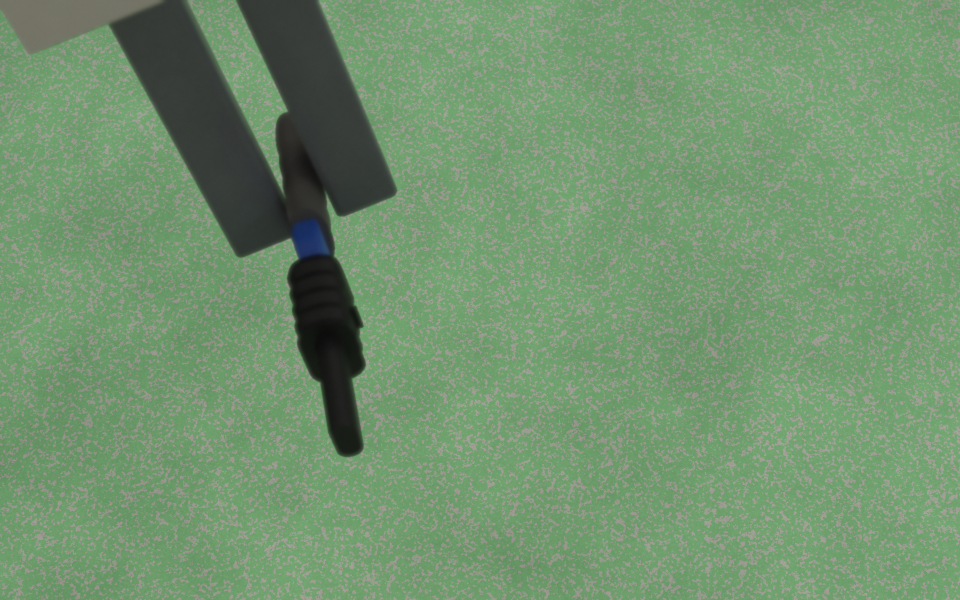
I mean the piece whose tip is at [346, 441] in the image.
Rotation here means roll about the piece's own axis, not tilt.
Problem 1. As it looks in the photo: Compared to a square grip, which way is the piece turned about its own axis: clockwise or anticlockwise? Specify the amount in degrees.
Clockwise, 3 degrees
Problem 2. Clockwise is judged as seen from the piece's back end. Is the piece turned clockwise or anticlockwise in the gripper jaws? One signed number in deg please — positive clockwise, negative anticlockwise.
-3
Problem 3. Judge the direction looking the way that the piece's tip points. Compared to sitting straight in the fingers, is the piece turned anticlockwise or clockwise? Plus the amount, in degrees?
Anticlockwise, 3 degrees
